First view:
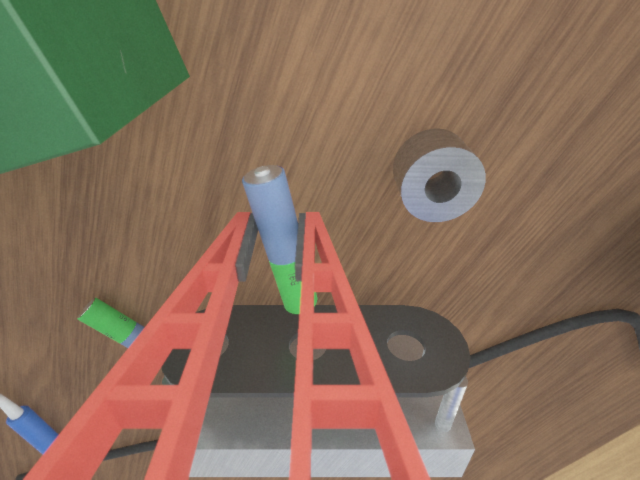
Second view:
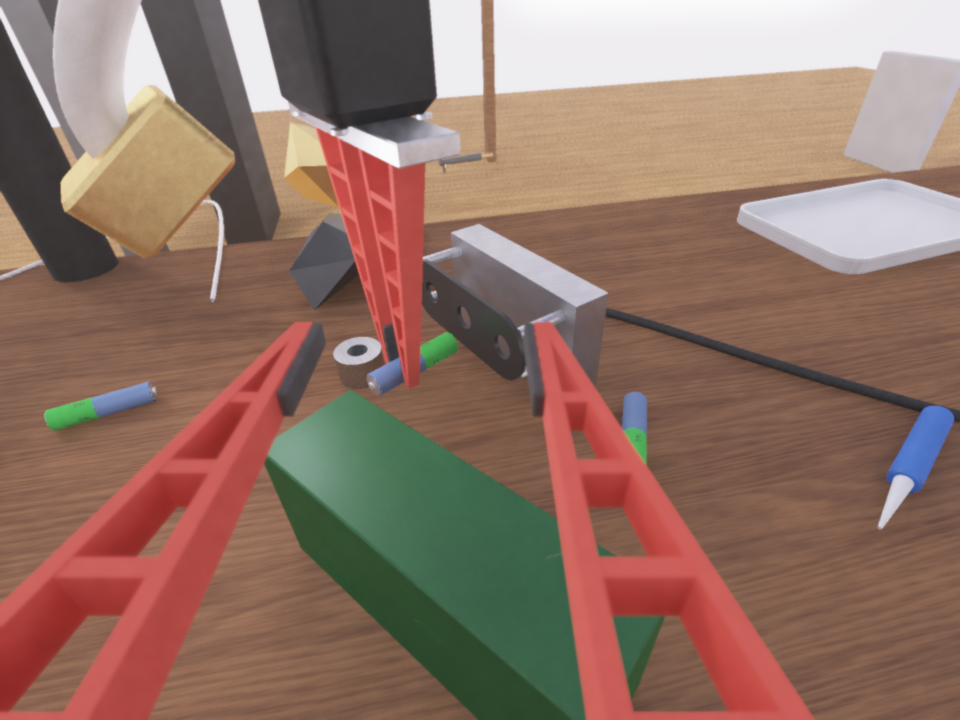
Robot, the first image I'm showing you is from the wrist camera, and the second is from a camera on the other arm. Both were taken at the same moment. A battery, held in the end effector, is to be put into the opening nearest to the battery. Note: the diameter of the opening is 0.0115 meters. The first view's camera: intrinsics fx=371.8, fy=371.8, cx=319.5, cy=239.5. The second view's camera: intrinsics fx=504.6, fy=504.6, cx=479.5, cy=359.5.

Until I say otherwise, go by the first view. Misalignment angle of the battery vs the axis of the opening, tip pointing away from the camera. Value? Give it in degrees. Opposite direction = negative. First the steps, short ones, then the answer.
If it were straight, the battery would be seen about 46° from end-on
It's seen about 46° from end-on
Its back end leans 46 - 46 = 0°
Answer: 0
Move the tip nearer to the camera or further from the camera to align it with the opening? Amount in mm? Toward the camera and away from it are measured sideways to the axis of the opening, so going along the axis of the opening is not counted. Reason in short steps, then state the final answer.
The first view: tip at [300, 301], opening at [307, 344]
The second view: tip at [451, 342], opening at [463, 317]
Let g be the gap along the axis, d the offset away from the first view's camera, and s the offset to the right in the first view
s ≈ -1.6 mm
In the first view it looks 12.9 mm out along the axis: 0.63 g + 0.77 d + 0.01 s = 12.9
In the second view it looks 9.7 mm out along the axis: 0.9 g + 0.24 d + 0.37 s = 9.7
Solving: g = 8.9 mm, d = 9.5 mm
Answer: 9.5 mm nearer
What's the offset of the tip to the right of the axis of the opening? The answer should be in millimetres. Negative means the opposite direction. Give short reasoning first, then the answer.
Tip at [300, 301], opening at [307, 344]
Gap along the axis ≈ 9.1 mm
Pushed straight in, it lands at [301, 322]
Its miss has a component of 5.3 px to the left
Scale that way ≈ 3.2 px/mm
Offset = 5.3 / 3.2 = 1.7 mm
Answer: -1.7
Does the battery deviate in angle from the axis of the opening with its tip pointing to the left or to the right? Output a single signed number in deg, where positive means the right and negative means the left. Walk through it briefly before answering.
Tip at [300, 301]
30 mm back along its center line: [277, 222]
If it were straight, that would be at [297, 219]
The difference has a component of 20.6 px to the left
At about 3.83 px/mm, that's 20.6 / 3.83 = 5.4 mm
Its back end leans asin(5.4 / 30) = 10° that way, so its tip points to the right
Answer: 10
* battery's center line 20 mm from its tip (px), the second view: [417, 360]
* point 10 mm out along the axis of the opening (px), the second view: [445, 324]
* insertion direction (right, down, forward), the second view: [0.82, -0.37, 0.43]
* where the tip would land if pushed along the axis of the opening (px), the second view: [467, 335]
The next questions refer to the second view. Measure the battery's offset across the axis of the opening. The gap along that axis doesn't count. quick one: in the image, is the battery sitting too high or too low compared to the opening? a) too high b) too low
b
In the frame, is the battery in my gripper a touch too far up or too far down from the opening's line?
down
